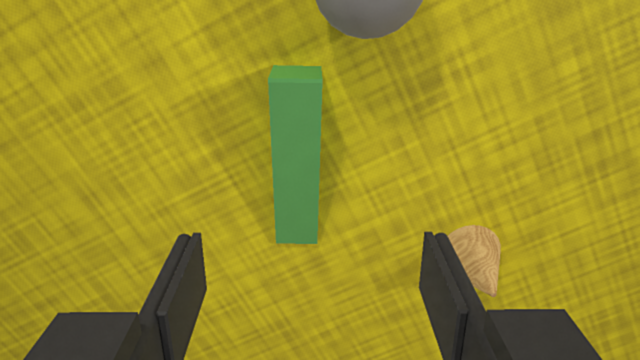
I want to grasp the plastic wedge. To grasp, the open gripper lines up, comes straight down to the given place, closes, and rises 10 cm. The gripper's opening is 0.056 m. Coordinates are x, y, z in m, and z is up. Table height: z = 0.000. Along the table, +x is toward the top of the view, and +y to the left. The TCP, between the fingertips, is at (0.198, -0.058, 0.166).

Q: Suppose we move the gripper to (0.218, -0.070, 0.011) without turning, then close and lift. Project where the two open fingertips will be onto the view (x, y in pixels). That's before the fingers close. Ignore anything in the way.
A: (283, 71) and (387, 71)

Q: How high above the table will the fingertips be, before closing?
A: 0.011 m

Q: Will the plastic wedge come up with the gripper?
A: No
